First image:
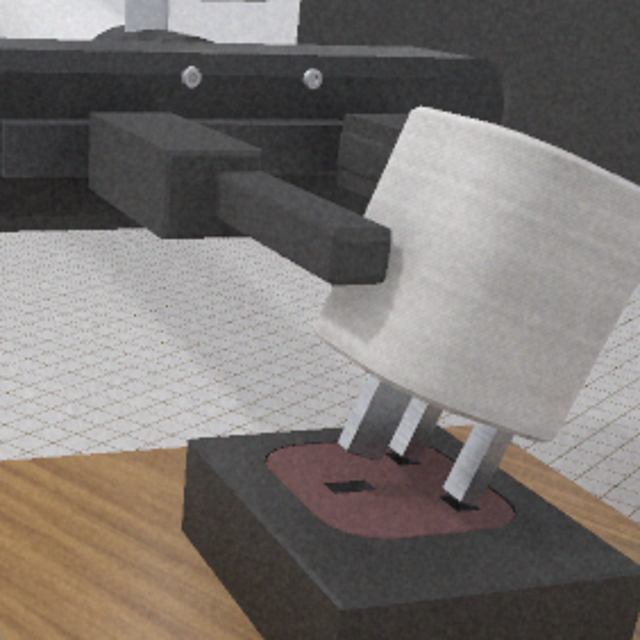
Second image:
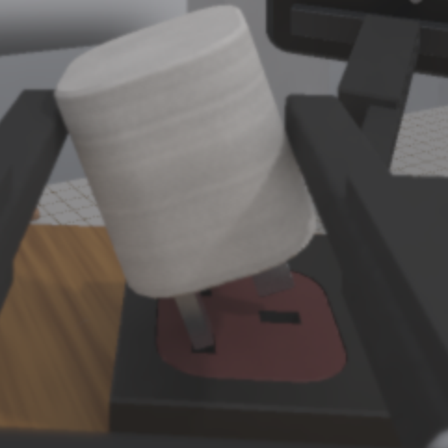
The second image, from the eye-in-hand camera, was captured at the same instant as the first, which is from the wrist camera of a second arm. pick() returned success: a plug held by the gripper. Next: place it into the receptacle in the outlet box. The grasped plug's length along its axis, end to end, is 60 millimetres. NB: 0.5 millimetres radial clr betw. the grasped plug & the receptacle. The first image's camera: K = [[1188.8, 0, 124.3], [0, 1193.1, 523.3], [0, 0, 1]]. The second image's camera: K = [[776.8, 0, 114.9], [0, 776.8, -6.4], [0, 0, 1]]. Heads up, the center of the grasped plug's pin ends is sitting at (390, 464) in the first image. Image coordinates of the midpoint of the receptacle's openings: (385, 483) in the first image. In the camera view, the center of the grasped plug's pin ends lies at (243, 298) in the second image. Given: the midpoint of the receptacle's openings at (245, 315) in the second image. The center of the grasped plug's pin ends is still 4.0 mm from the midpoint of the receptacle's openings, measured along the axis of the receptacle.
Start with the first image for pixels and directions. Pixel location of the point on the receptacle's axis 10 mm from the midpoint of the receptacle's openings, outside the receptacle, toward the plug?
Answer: (392, 434)
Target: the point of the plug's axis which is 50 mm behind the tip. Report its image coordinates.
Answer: (513, 212)
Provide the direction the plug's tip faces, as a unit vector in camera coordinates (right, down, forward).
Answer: [-0.37, 0.88, 0.31]
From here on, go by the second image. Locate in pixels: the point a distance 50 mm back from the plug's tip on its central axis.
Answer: (166, 90)
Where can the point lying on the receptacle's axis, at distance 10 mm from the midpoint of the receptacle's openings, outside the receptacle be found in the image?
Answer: (246, 273)
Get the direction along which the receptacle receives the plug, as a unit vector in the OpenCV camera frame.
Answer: [0.00, 0.99, 0.15]
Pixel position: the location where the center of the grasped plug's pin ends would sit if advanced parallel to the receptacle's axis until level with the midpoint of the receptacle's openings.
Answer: (243, 315)
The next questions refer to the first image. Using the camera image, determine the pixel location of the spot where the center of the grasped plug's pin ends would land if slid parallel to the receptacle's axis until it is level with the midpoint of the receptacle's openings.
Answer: (387, 483)
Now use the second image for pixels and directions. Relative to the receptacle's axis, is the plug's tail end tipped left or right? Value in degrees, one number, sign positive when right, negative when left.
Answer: -20
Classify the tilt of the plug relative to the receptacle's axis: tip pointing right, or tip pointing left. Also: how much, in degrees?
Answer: Right, 20 degrees
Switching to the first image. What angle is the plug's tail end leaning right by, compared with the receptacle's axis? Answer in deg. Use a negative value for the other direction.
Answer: 17
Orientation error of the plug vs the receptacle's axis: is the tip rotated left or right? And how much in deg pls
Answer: Left, 17 degrees
